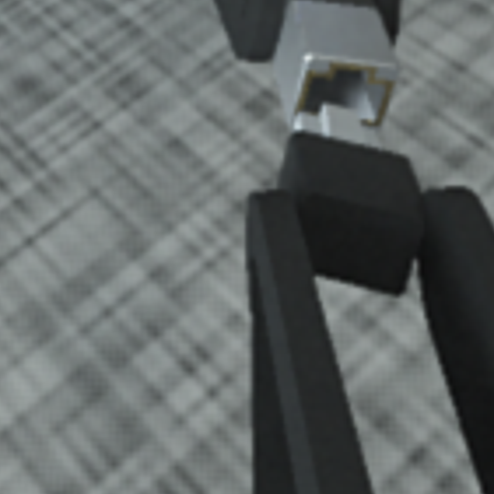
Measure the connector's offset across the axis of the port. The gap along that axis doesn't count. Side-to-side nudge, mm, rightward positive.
4 mm
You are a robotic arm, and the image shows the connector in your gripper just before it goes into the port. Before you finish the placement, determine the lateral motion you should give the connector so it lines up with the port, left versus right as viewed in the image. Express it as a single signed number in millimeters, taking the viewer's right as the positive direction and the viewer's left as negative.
+4 mm
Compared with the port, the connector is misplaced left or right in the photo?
Left
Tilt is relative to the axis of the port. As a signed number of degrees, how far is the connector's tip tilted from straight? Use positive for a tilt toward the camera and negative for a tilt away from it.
-19°
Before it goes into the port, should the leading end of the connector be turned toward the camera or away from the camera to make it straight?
toward
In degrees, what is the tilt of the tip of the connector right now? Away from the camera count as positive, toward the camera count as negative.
+19°
